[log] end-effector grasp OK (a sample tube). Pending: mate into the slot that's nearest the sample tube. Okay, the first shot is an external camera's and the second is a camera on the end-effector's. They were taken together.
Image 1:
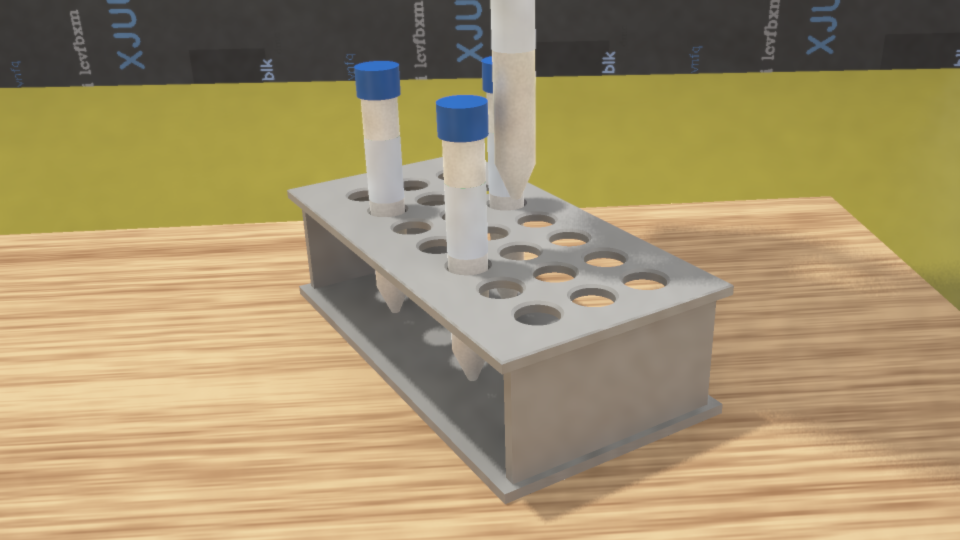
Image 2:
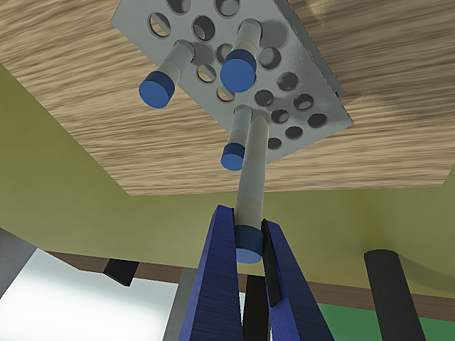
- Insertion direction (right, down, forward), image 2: [0.17, -0.75, 0.64]
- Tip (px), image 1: [515, 197]
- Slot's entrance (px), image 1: [520, 250]
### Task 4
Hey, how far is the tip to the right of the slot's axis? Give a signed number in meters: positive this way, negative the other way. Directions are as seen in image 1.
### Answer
-0.0009
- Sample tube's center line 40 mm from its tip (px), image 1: [513, 43]
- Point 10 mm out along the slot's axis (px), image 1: [519, 216]
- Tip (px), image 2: [260, 117]
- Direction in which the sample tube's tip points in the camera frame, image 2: [0.17, -0.75, 0.64]
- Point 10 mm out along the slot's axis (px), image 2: [262, 108]
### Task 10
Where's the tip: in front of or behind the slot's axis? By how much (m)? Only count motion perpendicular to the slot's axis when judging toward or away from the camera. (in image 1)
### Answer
In front, 0.0015 m
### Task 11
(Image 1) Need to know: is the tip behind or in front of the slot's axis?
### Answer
In front
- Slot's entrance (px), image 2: [263, 99]
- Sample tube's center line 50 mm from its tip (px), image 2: [251, 188]
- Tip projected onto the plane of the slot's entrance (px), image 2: [262, 101]
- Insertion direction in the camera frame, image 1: [0.03, 0.91, 0.42]
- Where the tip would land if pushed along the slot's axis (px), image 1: [516, 253]
